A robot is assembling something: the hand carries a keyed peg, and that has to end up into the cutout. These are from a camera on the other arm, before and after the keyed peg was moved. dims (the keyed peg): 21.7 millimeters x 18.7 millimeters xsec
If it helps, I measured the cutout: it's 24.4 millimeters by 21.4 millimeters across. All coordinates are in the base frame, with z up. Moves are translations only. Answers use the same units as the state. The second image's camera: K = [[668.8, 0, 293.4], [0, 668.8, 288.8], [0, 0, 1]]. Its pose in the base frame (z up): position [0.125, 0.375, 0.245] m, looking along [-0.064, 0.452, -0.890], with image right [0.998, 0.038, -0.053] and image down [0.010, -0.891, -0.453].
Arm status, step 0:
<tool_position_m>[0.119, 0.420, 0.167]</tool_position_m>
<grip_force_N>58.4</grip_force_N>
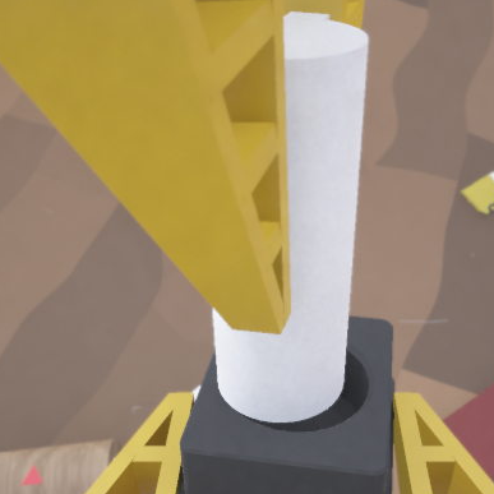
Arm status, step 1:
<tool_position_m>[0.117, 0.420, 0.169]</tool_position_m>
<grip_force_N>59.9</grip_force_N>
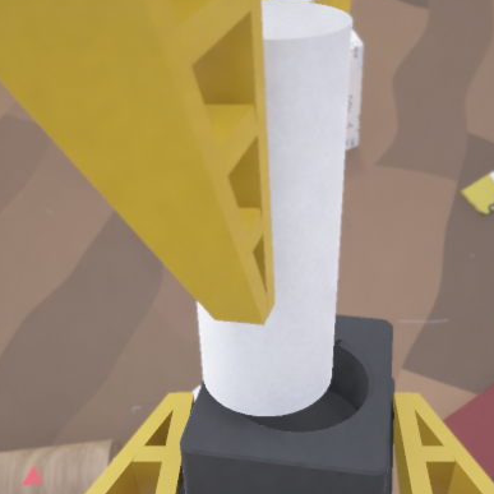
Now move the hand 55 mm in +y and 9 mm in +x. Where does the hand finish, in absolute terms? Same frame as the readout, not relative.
[0.126, 0.475, 0.169]
